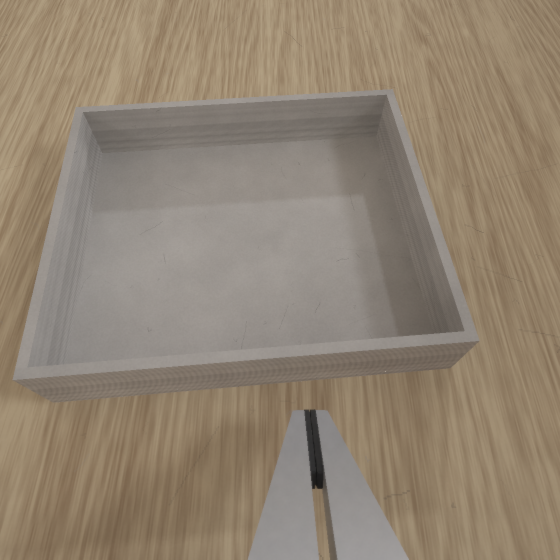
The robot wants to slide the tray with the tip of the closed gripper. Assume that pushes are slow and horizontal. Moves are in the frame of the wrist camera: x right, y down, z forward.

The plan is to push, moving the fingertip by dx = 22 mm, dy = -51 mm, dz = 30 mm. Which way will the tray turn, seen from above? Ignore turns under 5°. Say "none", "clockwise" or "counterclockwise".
counterclockwise
